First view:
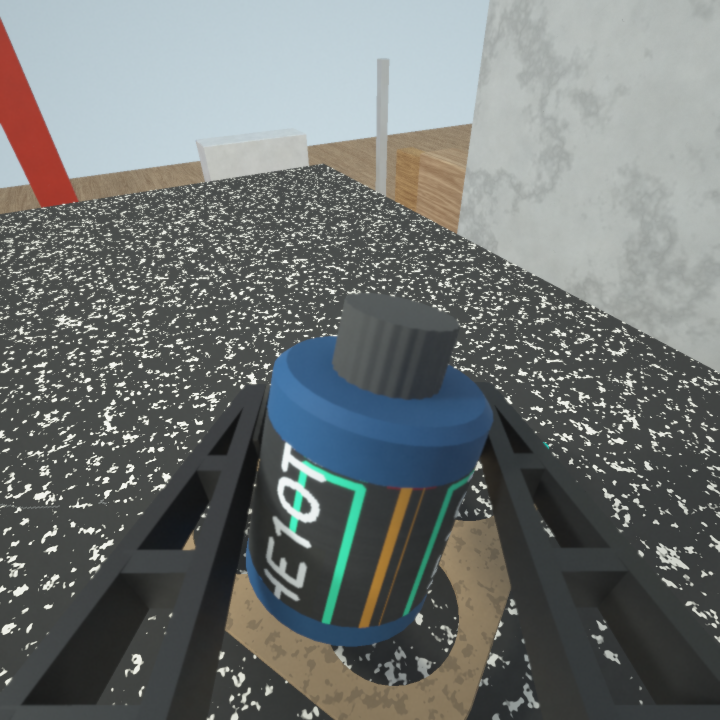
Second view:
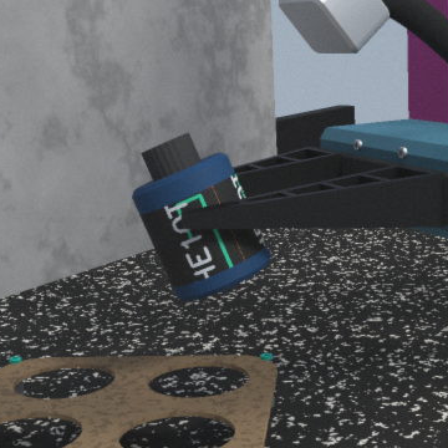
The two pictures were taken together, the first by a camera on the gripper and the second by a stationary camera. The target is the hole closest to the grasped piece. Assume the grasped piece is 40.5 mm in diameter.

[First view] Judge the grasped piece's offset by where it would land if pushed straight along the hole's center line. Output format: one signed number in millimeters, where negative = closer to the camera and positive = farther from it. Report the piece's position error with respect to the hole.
-8.4
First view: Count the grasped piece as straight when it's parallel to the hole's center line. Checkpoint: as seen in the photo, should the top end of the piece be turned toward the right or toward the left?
left
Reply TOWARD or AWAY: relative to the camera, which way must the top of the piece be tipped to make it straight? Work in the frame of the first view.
TOWARD
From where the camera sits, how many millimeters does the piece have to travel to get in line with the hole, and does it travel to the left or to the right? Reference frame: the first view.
13.5 mm, to the right
